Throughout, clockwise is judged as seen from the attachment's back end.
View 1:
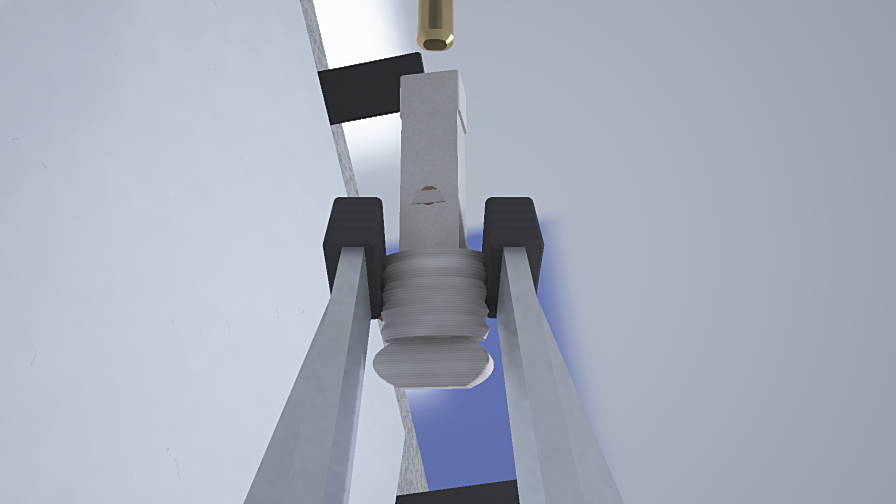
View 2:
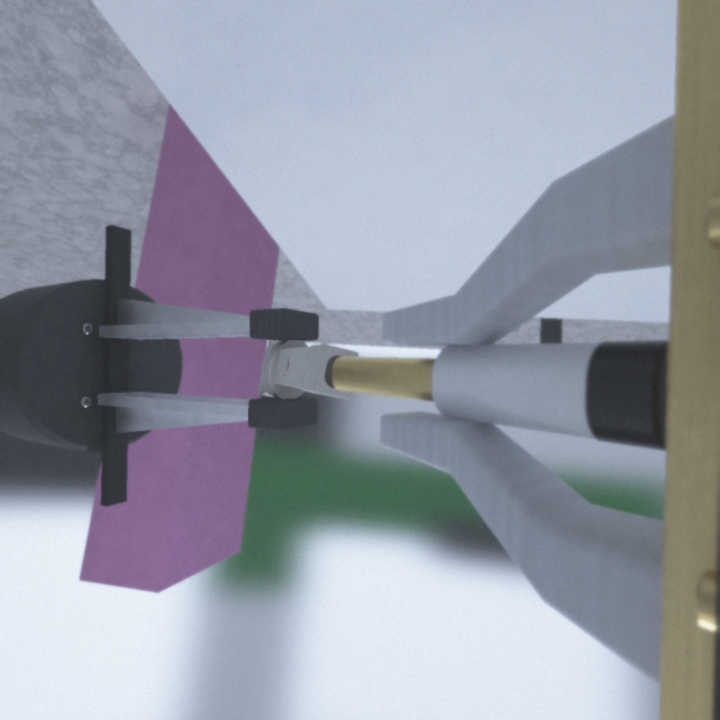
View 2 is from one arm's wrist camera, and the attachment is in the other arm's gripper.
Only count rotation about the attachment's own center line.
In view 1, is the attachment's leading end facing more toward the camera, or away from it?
away
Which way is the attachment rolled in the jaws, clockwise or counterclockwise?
counterclockwise
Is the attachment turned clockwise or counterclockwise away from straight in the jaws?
counterclockwise
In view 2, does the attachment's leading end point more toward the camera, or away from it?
toward
